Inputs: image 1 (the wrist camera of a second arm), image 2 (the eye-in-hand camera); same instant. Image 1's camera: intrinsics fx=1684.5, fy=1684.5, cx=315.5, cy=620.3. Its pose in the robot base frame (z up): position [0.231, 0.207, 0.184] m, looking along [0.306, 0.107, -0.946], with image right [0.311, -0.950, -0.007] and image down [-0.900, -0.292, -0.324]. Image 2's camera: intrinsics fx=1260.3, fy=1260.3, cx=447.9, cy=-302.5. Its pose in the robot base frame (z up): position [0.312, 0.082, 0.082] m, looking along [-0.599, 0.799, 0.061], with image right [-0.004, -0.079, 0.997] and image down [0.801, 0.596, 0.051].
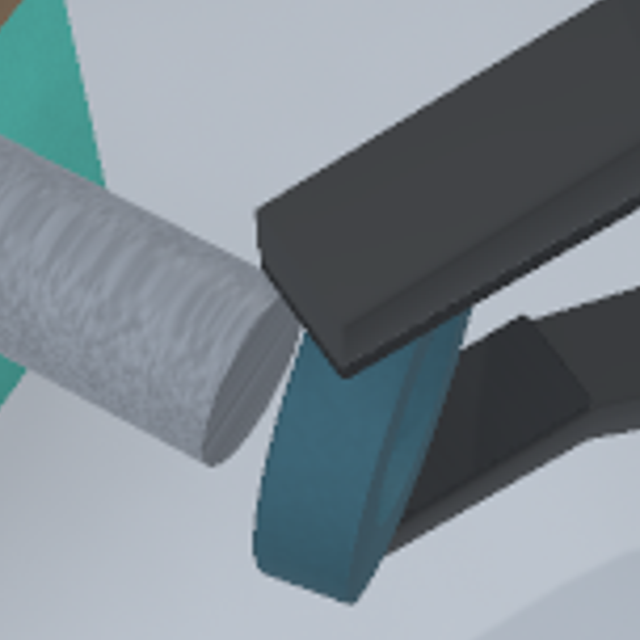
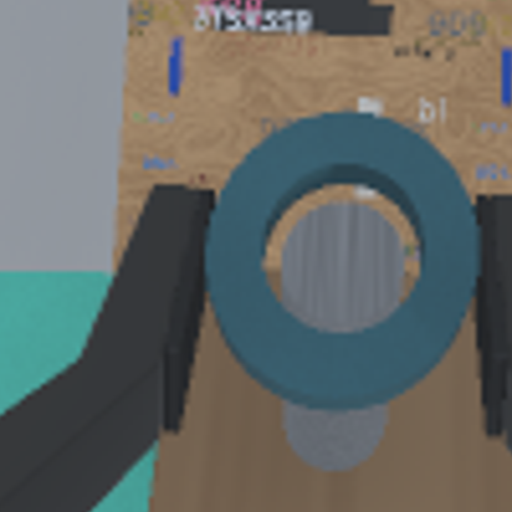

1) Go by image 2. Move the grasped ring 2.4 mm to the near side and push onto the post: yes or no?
No. That move goes the wrong way. Swing the grasped ring's tail end 9° to the far side, pivoting on its leading end. Move the grasped ring 2.4 mm to the far side. Then push it straight on.
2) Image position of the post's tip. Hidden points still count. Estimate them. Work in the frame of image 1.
(254, 378)
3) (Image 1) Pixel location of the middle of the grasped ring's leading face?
(327, 380)
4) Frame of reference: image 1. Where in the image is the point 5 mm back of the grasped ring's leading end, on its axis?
(397, 403)
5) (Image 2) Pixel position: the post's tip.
(343, 259)
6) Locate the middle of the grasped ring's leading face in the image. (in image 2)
(342, 263)
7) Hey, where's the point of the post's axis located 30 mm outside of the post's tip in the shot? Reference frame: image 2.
(350, 110)
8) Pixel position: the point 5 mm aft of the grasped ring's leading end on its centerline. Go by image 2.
(343, 249)
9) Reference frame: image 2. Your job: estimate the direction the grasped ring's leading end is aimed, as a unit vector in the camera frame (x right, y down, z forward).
[-0.08, 0.64, 0.77]
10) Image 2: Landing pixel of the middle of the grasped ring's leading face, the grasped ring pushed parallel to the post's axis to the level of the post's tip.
(341, 282)
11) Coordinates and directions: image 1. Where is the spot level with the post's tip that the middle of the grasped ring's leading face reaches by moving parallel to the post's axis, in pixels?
(272, 351)
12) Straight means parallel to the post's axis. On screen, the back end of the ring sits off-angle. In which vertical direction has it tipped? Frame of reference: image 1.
Up
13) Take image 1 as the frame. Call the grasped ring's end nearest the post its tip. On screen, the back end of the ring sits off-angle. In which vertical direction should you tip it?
Down
